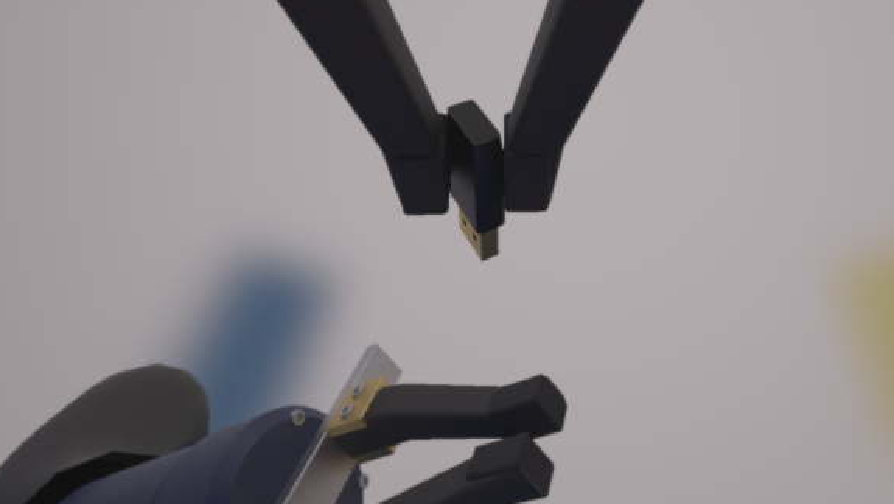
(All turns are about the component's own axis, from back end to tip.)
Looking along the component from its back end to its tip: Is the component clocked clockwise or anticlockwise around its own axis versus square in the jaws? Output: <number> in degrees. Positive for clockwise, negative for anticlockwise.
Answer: -28
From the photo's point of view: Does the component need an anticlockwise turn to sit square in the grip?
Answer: No
